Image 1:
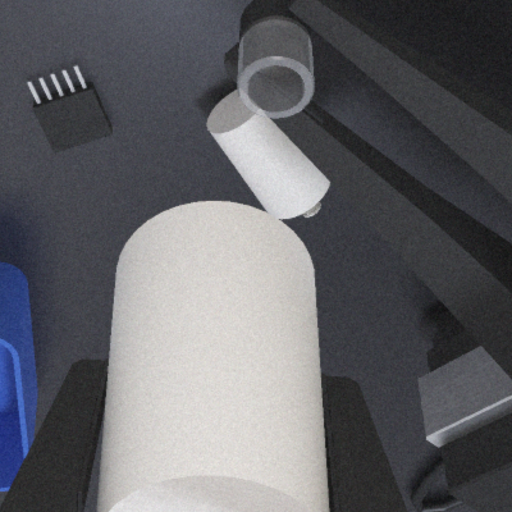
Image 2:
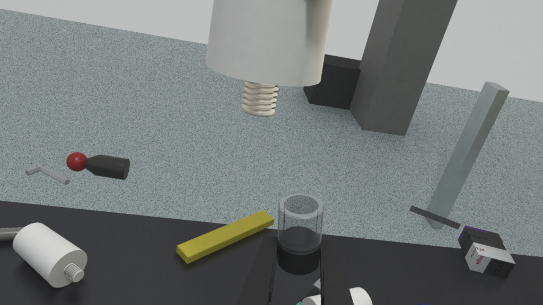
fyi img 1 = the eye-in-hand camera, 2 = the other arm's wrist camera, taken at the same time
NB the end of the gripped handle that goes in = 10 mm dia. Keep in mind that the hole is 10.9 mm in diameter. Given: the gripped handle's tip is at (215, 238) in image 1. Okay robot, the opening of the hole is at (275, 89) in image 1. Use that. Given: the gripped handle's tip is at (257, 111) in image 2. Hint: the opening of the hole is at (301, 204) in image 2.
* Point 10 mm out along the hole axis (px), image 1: (276, 122)
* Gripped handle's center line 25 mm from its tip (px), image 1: (214, 339)
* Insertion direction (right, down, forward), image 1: [0.09, -0.64, 0.76]
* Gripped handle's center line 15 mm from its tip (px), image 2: (265, 59)
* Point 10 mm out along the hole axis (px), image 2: (302, 176)
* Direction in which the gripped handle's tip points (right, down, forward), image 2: [-0.15, 0.91, 0.38]
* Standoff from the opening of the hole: 30.3 mm
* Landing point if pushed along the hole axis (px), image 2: (258, 200)
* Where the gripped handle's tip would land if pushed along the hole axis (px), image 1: (221, 127)
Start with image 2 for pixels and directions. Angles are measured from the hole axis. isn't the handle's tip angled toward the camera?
yes
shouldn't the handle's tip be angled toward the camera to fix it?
no
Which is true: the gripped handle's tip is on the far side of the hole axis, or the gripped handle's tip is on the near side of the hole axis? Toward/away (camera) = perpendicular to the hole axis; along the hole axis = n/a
Far side
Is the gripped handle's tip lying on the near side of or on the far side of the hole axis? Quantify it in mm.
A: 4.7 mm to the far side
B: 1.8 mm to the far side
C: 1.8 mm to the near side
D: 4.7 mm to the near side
B
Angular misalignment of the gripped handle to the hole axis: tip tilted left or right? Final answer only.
Left
